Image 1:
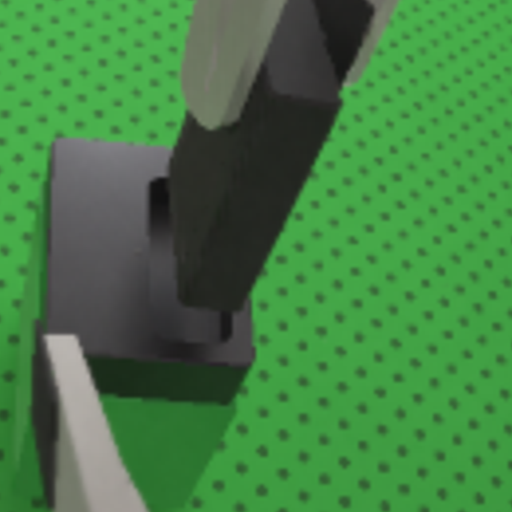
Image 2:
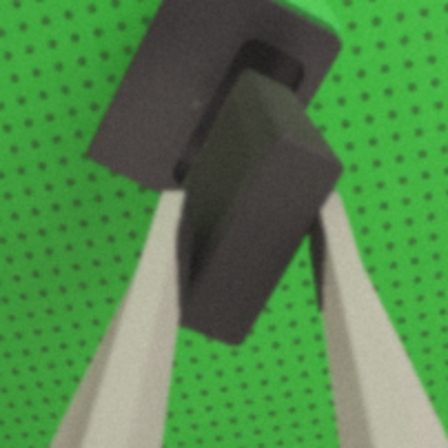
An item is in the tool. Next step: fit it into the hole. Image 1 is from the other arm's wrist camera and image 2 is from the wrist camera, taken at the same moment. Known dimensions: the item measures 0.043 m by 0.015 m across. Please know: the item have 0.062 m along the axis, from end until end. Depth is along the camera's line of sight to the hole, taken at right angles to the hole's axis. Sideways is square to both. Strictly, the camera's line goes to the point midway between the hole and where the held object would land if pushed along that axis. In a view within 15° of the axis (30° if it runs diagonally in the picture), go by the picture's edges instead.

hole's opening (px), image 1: (189,256)
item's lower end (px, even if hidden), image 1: (202,237)
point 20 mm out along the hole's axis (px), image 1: (207,205)
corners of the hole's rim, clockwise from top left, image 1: (146,175), (221,183), (234,345), (151,338)
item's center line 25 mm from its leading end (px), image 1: (235,160)
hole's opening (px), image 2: (237,124)
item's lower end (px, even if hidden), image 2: (230,151)
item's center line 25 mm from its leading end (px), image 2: (239,183)
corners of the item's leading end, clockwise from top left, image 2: (245,70), (291,93), (217,229), (172,208)
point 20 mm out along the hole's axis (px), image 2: (236,148)
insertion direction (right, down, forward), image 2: [0.00, -0.38, 0.92]
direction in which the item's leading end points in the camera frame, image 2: [-0.11, -0.34, 0.94]
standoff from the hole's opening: 12.9 mm
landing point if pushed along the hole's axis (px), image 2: (231,136)
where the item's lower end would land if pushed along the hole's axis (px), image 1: (190,269)
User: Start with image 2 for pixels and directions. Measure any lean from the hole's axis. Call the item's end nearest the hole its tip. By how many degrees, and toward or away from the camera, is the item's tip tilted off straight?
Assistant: 3 degrees, away from the camera.
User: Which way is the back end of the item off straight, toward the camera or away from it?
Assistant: Toward the camera, by 3°.
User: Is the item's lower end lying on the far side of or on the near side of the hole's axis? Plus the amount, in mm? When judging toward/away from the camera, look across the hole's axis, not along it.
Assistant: 3.4 mm to the far side
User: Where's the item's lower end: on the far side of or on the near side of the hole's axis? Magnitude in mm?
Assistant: 3.4 mm to the far side
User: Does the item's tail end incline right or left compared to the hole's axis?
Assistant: right
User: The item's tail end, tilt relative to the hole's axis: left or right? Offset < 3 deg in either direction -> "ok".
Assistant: right
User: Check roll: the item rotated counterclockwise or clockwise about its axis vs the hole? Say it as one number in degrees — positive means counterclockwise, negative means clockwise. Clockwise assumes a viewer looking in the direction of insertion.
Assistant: 0
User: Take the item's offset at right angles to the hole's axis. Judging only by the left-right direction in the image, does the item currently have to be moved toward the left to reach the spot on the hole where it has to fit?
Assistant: No
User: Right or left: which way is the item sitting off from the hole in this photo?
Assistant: left
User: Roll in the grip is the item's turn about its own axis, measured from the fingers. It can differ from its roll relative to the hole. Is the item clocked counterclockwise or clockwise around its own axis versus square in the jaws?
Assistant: clockwise
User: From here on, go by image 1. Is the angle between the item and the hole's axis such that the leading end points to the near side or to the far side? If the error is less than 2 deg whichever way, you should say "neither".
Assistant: near side
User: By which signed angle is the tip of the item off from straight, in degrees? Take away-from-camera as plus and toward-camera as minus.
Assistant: -6°
